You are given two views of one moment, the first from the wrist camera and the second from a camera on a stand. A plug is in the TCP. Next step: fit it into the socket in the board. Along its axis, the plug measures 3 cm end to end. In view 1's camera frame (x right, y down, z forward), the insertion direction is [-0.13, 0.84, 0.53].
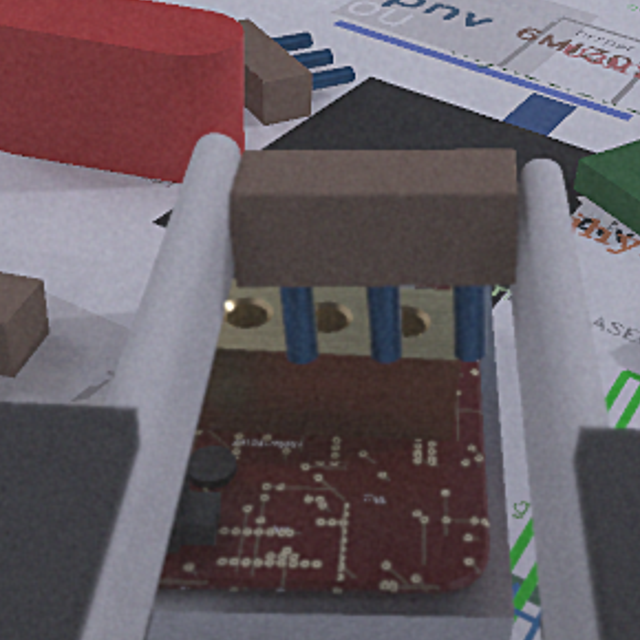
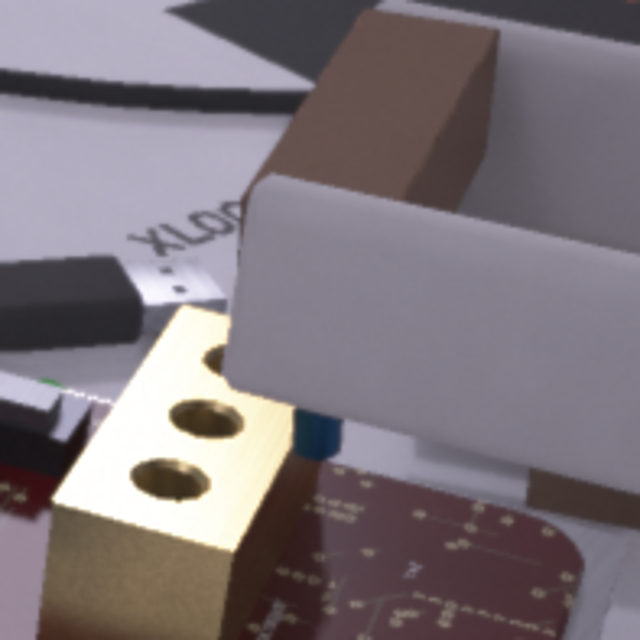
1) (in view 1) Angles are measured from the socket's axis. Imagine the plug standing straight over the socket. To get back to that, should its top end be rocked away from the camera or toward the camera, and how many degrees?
Toward the camera, 4 degrees.
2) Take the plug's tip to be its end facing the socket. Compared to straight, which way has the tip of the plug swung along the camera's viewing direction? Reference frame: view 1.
Toward the camera
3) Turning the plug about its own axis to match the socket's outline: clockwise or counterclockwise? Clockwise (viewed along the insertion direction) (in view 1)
Counterclockwise
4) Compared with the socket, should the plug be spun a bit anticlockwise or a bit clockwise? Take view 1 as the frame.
anticlockwise
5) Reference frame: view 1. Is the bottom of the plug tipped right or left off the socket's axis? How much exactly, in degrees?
6° right
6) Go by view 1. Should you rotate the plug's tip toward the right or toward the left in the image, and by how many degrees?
Toward the left, 6°
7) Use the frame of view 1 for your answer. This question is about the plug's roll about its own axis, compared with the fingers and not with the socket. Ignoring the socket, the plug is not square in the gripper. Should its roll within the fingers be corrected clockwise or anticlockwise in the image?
Anticlockwise
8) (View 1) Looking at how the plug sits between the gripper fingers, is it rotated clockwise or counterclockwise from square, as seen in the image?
Clockwise
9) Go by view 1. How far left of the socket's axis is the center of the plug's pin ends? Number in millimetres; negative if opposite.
-9.0
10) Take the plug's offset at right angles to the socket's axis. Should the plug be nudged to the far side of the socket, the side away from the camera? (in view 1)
Yes
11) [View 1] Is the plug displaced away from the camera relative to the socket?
No
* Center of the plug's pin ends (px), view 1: (386, 353)
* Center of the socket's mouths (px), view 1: (327, 316)
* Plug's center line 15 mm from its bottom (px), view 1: (381, 265)
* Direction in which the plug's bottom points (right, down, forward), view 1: [-0.02, 0.88, 0.48]
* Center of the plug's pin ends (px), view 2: (353, 376)
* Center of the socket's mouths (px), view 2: (206, 419)
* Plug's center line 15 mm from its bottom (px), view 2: (364, 245)
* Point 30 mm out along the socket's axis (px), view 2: (251, 136)
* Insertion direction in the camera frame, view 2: [-0.03, 0.84, 0.54]
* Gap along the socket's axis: 3.2 mm
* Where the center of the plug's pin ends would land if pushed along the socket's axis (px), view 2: (347, 404)
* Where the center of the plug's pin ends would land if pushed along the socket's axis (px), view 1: (385, 370)
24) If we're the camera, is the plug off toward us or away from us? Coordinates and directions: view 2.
away from us
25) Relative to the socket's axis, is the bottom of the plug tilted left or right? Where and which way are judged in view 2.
Right
